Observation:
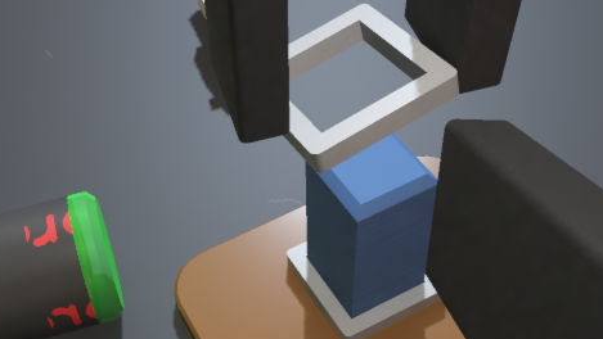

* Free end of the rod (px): (372, 163)
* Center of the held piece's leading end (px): (346, 93)
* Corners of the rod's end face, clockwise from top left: (318, 154), (382, 126), (427, 173), (360, 204)
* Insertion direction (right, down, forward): [0.12, 0.67, 0.74]
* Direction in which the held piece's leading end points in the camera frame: [0.31, 0.67, 0.67]
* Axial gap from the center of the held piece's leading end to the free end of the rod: 26.8 mm

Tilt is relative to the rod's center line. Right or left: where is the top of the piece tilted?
left

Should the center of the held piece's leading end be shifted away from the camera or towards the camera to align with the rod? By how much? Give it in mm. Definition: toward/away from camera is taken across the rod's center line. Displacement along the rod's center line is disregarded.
8.1 mm away

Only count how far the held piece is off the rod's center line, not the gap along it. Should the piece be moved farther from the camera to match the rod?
Yes

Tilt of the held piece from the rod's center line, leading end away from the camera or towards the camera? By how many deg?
1 degree towards

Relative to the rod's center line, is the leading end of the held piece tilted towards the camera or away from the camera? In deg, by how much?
1 degree towards

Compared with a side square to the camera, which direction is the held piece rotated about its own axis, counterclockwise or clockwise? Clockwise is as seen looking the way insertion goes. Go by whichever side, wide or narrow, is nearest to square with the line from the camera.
Counterclockwise

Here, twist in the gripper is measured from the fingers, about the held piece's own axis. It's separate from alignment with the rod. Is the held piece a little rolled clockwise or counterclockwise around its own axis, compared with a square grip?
Counterclockwise
